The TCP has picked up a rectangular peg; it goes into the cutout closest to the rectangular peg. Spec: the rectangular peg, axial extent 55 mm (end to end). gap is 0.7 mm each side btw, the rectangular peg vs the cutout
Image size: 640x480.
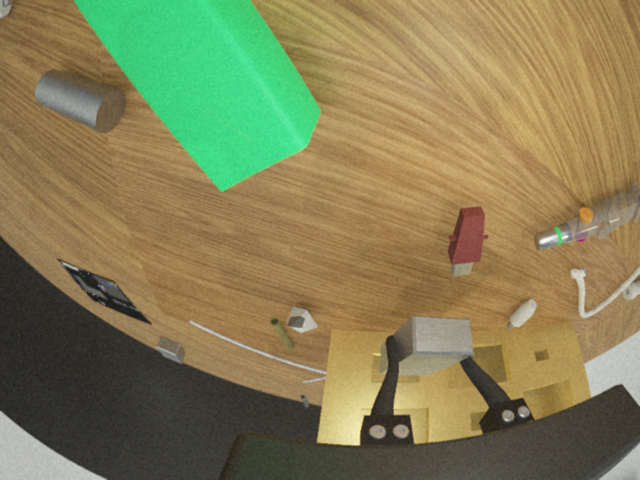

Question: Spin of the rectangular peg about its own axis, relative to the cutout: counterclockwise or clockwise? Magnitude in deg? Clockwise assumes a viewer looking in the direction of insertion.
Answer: 0 deg
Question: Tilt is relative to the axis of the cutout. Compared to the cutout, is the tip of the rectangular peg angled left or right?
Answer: Left.
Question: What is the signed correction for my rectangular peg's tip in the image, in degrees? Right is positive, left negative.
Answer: 7°
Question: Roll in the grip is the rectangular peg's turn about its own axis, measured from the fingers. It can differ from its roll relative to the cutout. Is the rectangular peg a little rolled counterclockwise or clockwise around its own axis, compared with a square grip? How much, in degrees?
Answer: Clockwise, 2 deg
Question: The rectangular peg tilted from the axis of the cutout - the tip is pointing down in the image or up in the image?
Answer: Up
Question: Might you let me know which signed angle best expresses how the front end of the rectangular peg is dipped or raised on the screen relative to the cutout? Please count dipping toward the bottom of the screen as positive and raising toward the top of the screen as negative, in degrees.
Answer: -6°
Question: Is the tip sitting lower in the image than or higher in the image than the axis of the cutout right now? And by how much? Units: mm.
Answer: Lower, 2 mm
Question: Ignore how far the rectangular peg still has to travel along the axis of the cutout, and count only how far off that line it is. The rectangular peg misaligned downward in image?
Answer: Yes
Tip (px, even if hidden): (403, 361)
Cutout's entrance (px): (396, 368)
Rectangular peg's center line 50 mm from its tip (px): (440, 337)
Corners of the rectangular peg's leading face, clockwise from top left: (381, 348), (424, 350), (424, 374), (380, 372)
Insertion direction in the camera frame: [0.05, 0.71, 0.70]
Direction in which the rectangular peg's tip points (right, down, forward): [-0.07, 0.63, 0.77]
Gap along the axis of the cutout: 22 mm
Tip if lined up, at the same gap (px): (403, 358)
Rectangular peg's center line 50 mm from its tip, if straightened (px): (426, 328)
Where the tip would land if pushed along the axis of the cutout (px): (396, 371)
